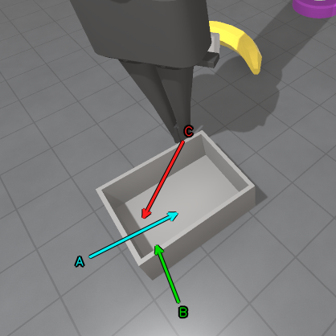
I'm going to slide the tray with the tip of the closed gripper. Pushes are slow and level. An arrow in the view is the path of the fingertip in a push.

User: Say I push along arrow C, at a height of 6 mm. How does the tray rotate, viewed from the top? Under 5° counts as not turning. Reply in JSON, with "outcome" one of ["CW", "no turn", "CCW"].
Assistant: {"outcome": "CCW"}
